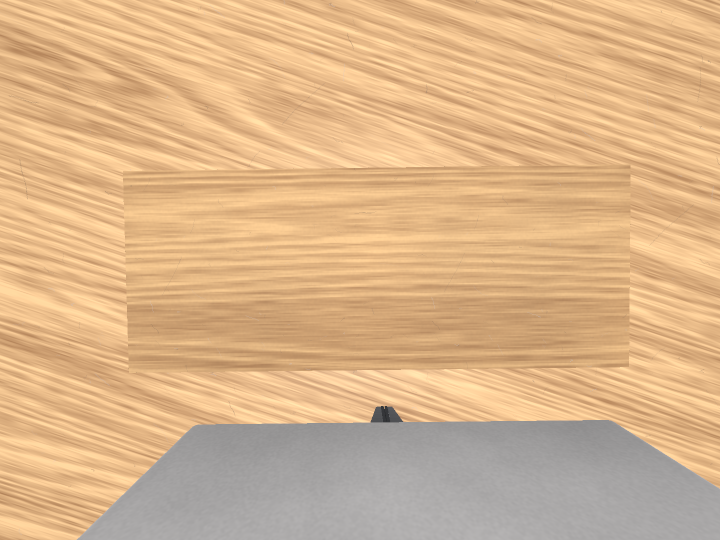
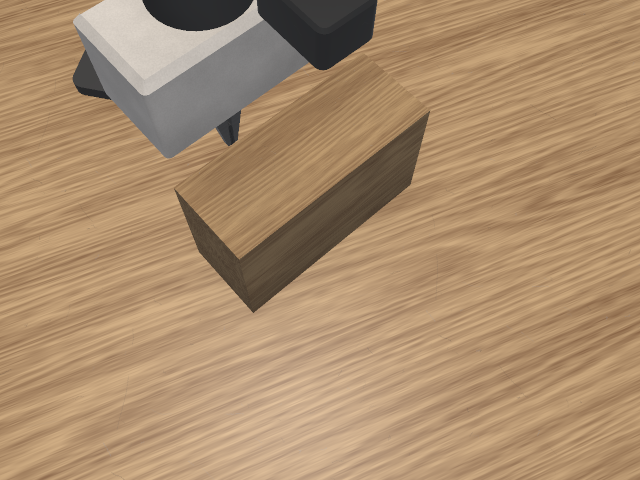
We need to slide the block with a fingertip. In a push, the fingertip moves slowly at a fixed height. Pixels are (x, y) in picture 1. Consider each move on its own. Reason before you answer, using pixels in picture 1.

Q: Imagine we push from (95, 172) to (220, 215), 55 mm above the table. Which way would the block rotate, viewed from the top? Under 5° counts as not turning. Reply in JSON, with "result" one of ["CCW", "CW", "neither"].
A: Center of mass: (372, 267)
The line of the push goes through the center of mass.
That leaves almost no lever to turn it.
Answer: {"result": "neither"}

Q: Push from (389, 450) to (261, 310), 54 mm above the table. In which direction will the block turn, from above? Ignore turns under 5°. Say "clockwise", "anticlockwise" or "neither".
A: Center of mass: (372, 267)
Looking along the push, its line passes 39 mm left of the center of mass.
Pushing on the left turns it clockwise.
Answer: clockwise
